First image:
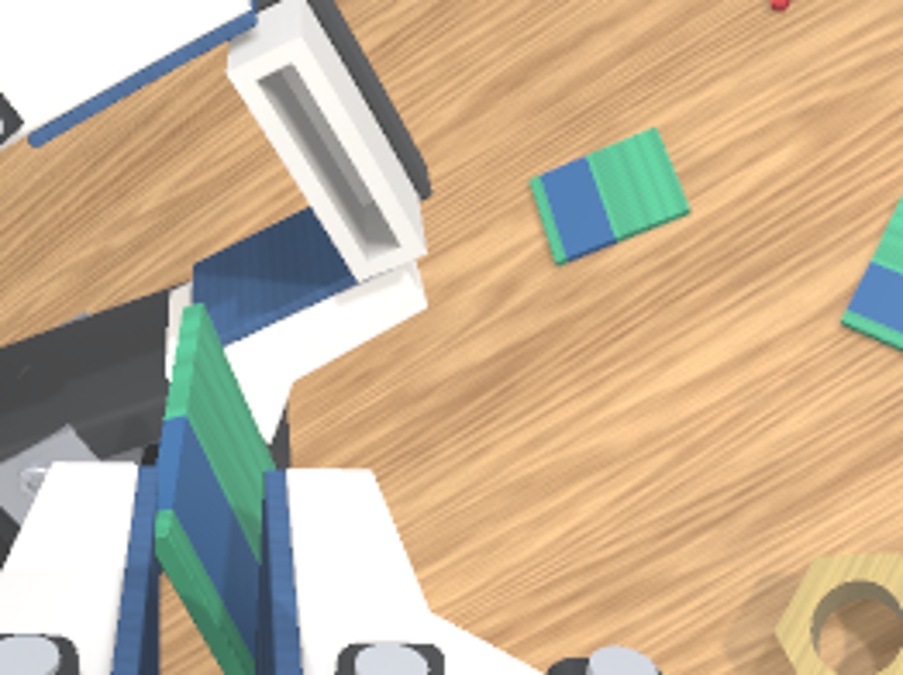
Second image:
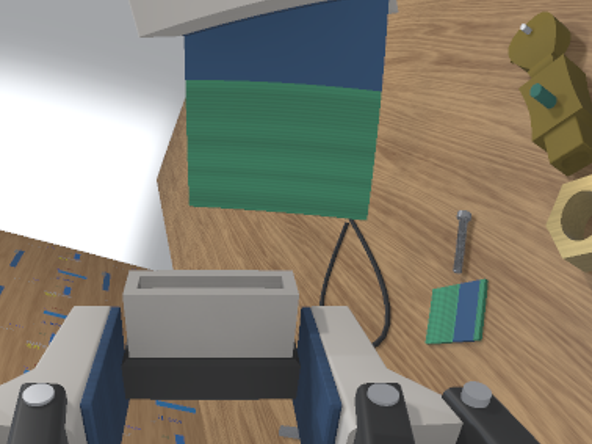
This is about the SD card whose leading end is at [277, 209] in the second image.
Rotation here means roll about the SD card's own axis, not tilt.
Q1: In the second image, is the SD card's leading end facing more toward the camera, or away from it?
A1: Away
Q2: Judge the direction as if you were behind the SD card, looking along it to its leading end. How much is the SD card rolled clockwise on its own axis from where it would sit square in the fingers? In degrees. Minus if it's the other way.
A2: -21.3
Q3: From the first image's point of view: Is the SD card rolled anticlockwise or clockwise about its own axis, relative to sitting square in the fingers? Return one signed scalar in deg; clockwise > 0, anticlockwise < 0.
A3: -21.3
